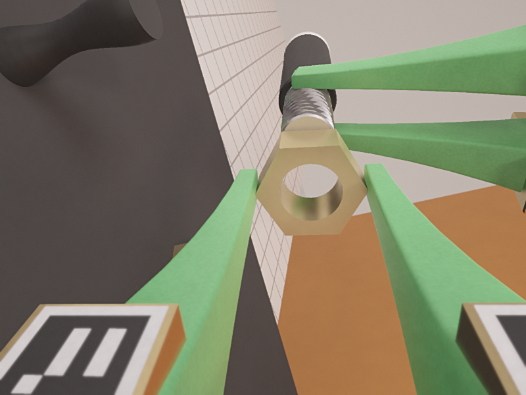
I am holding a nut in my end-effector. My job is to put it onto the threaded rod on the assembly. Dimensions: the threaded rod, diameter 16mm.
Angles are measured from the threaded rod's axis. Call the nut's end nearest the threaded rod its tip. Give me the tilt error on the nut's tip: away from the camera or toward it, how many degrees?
Away from the camera, 8.1°
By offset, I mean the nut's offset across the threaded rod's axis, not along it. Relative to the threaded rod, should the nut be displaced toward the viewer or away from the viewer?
Toward the viewer
